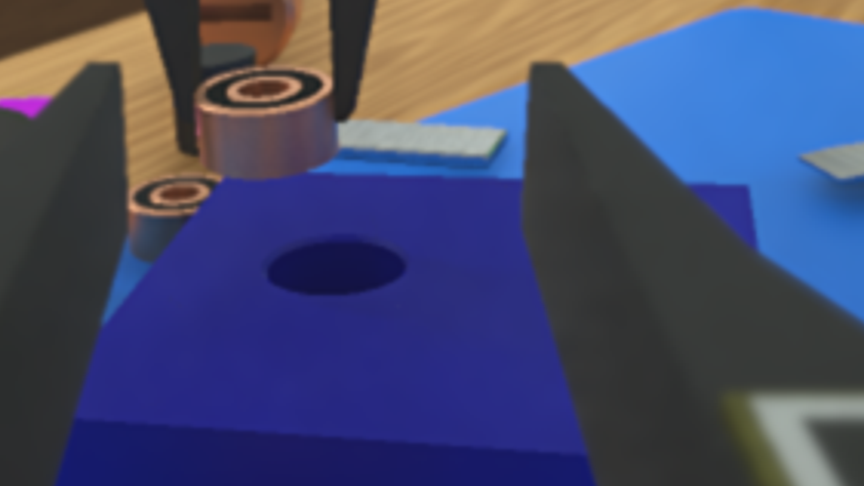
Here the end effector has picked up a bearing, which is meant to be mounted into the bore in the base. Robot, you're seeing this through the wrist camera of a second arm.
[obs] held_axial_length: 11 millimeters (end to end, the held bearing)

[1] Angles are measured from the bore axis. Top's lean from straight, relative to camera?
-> 2.2° toward the camera.
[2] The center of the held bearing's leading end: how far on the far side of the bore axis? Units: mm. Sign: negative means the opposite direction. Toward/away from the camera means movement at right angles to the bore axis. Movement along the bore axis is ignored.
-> +0.5
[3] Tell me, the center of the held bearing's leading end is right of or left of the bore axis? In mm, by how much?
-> 9.4 mm left
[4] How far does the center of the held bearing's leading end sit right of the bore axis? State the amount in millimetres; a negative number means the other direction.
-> -9.4
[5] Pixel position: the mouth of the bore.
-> x=335, y=263
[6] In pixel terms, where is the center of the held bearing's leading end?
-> x=270, y=152
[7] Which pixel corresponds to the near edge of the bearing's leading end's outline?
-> x=270, y=178
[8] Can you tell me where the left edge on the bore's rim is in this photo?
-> x=266, y=267
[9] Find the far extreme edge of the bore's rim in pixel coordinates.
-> x=332, y=236
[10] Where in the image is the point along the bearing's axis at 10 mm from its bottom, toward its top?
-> x=264, y=92
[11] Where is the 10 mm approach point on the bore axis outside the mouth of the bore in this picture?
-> x=332, y=206
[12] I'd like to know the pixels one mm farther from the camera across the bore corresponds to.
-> 2.5
